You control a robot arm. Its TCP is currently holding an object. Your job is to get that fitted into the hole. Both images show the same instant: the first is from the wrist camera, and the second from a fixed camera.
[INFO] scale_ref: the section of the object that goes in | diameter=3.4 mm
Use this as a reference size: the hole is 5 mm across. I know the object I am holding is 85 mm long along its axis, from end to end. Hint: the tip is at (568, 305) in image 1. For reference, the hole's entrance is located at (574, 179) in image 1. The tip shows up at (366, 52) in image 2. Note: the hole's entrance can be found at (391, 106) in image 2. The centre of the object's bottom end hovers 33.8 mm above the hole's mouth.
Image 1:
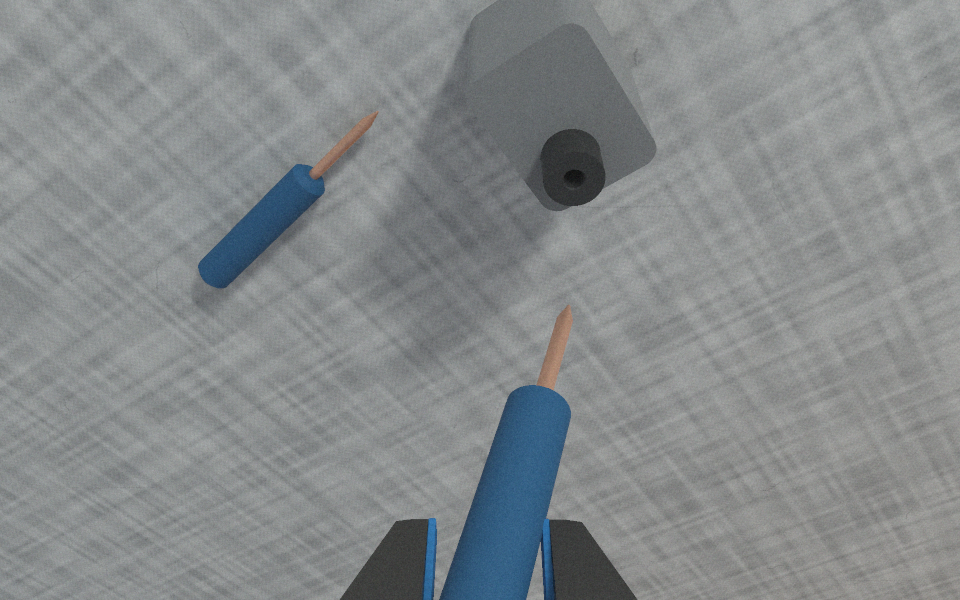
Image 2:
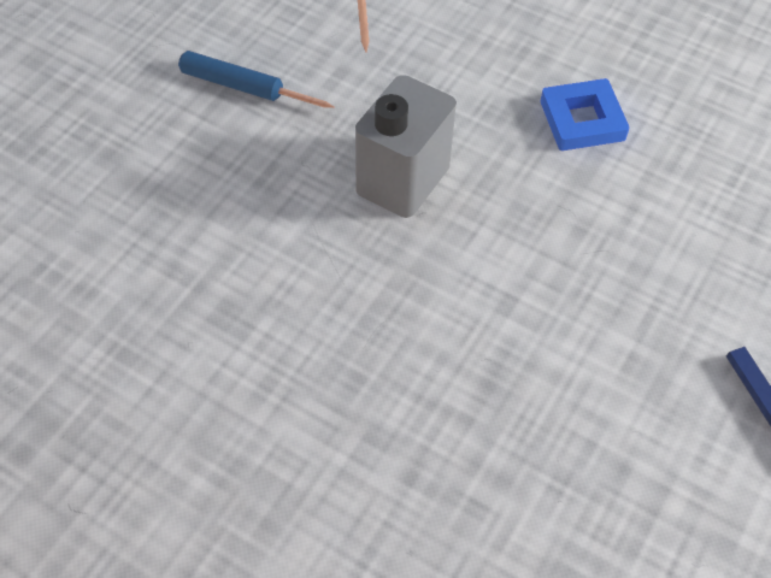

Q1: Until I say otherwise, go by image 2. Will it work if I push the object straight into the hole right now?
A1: No. Swing the object's tail end 5° right and 13° toward the camera, pivoting on its tip. Move the object 11.2 mm right and 1.7 mm away from the camera. Then guide it straight in.
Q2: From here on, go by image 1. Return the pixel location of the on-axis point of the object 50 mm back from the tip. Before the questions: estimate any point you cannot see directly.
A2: (516, 484)
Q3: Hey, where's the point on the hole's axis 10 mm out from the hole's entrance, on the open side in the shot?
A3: (577, 202)
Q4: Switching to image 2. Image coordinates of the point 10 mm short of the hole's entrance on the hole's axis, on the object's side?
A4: (392, 90)
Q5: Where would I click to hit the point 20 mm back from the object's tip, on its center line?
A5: (362, 8)
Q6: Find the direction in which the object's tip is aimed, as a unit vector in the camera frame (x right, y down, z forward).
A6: [0.07, 0.72, 0.69]
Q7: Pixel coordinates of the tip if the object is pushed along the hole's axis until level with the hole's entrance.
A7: (366, 108)
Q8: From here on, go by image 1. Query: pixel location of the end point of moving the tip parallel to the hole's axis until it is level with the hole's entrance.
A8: (558, 218)
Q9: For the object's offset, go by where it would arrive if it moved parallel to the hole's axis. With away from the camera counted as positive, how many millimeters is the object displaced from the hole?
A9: 10.1 mm
